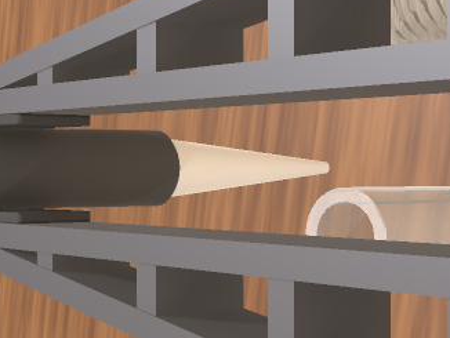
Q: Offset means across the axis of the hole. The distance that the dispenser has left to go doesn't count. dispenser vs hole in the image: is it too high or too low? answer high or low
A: high
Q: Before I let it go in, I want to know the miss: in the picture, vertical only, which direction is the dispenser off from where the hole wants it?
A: Up
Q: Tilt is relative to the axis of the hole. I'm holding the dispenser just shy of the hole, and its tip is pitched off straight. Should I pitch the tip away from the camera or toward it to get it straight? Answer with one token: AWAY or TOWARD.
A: AWAY
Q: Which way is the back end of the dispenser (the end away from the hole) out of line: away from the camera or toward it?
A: Away from the camera
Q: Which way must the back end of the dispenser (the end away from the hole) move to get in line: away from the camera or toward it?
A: Toward it
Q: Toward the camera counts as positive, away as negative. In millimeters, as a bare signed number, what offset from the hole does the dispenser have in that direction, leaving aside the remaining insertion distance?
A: 2.6
